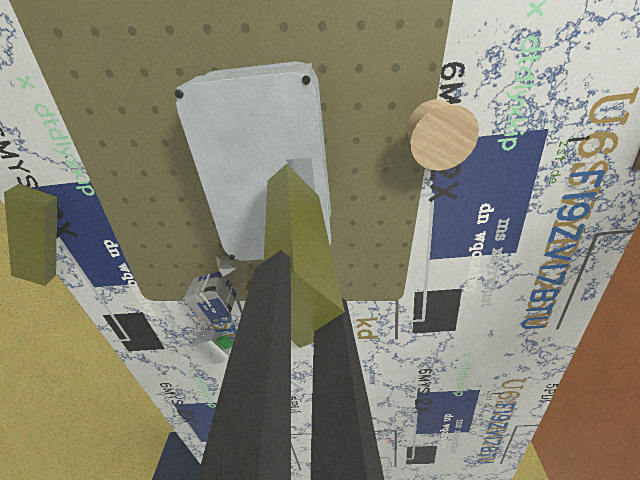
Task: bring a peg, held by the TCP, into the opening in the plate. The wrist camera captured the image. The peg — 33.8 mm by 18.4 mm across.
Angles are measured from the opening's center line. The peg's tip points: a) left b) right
a
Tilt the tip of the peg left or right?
Right
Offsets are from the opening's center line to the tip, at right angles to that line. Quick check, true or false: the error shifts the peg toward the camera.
True
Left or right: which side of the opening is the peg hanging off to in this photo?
left
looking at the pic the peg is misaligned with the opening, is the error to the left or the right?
to the left
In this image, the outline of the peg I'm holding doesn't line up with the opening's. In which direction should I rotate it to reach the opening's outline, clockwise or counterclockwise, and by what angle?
Clockwise, 34.4°.
